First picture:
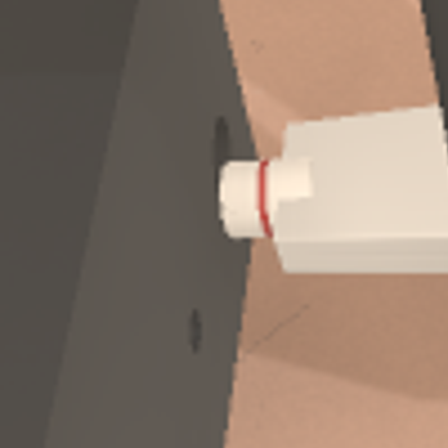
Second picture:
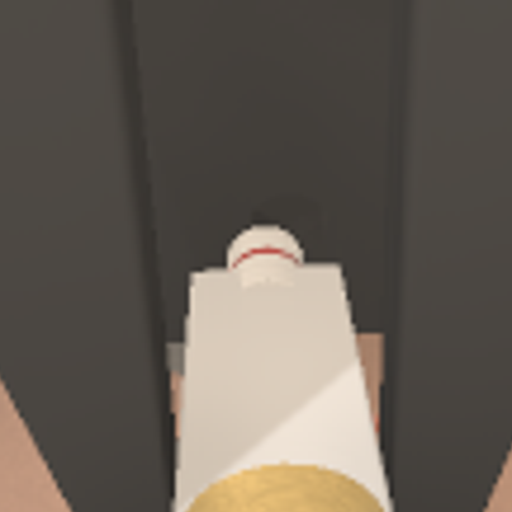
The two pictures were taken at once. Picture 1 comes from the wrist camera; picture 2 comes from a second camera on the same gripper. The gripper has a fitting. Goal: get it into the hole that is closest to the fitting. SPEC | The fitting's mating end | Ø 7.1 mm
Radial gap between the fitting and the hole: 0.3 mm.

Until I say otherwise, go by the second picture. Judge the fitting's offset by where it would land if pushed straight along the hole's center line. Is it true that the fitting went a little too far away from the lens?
Yes
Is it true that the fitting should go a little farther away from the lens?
No
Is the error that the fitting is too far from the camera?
Yes
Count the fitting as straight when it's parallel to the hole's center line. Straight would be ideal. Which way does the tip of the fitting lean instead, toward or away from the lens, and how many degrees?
Away from the lens, 3°
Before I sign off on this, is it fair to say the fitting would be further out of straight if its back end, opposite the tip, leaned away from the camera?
No
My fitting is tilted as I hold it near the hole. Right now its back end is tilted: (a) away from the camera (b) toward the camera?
b
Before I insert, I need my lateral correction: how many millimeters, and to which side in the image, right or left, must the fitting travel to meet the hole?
2.4 mm, right
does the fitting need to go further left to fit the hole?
no
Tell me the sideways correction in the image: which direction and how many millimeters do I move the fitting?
Right, 2.4 mm
